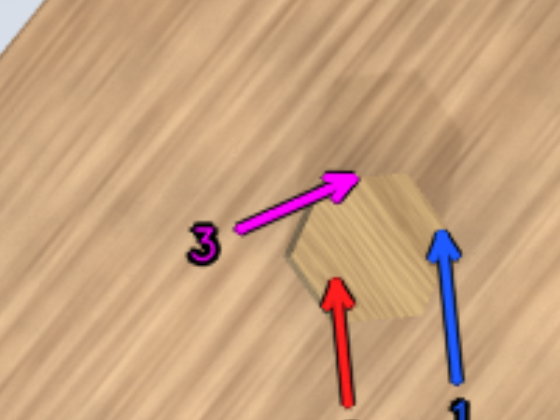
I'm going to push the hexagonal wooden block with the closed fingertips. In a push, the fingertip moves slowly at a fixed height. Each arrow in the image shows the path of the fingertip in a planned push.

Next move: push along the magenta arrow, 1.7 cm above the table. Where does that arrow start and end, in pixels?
From (239, 229) to (352, 178)

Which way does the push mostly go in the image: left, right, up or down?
right

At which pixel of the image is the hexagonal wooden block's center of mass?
(367, 248)

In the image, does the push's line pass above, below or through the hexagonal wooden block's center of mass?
Above it

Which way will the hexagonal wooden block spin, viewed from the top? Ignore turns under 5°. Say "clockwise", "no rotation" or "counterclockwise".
clockwise
